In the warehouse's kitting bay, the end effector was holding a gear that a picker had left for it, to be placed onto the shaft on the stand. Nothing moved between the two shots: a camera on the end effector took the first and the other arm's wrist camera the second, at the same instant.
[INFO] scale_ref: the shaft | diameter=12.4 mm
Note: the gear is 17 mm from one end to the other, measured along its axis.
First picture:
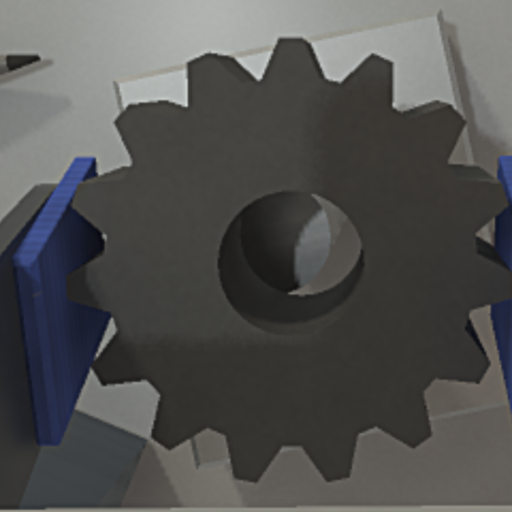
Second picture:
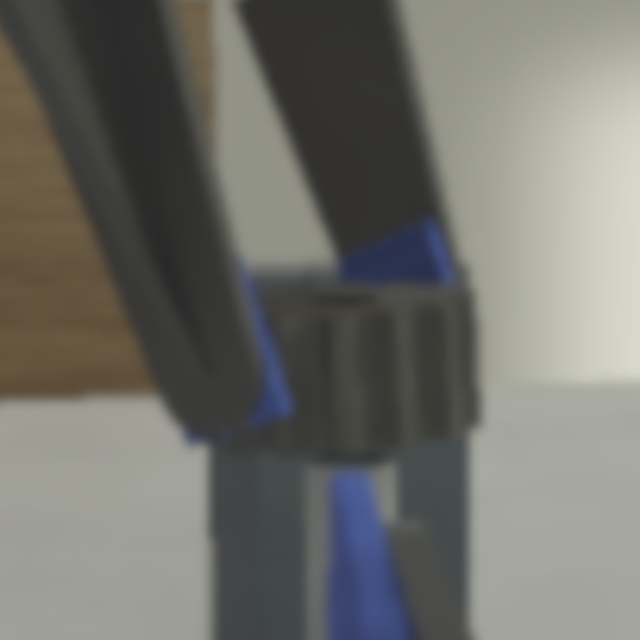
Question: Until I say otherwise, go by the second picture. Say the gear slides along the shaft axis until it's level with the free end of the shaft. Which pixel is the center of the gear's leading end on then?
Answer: [339, 464]
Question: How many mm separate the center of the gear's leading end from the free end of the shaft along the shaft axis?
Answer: 5 mm
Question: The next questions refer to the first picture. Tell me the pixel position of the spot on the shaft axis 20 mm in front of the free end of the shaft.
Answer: [246, 263]
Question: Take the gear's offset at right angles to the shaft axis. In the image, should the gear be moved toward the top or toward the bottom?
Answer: Bottom
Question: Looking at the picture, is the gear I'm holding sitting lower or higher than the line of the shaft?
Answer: higher
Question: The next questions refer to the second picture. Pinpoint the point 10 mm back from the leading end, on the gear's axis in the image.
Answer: [334, 354]
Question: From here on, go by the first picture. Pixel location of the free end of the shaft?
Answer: [272, 237]
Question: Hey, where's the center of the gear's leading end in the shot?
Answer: [301, 234]
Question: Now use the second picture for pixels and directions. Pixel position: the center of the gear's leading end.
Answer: [339, 428]
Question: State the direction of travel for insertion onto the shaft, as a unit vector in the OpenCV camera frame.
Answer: [0.02, 0.99, 0.17]
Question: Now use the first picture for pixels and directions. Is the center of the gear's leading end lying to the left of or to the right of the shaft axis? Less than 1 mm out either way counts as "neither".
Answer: Right
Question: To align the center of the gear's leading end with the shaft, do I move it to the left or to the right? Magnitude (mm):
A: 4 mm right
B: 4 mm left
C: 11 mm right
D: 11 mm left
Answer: B
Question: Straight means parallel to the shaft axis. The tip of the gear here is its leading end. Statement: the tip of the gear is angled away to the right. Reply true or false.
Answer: false
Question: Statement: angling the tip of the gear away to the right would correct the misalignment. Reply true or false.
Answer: true
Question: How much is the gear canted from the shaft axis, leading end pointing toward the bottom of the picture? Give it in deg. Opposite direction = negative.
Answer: -2
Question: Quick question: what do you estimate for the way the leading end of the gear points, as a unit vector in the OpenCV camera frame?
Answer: [-0.02, -0.05, 1.00]
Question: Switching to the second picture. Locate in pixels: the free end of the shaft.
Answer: [350, 459]
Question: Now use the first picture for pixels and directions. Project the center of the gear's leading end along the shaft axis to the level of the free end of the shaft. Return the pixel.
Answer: [305, 228]
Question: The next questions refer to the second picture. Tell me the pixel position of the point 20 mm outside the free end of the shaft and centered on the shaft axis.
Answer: [349, 314]
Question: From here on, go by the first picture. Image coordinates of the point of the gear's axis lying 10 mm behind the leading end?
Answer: [296, 249]
